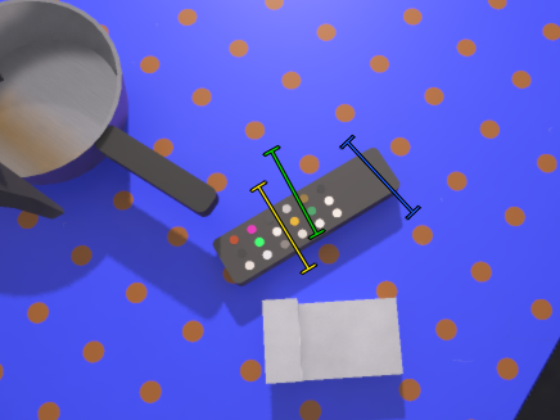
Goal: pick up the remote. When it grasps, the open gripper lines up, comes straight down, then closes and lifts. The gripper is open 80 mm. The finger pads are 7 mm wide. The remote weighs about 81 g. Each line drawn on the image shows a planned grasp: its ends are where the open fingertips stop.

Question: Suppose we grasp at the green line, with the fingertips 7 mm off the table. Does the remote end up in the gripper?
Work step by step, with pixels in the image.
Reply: Open fingertips: (271, 150) and (316, 234)
Way in: a finger hits the remote at (319, 230).
Answer: No
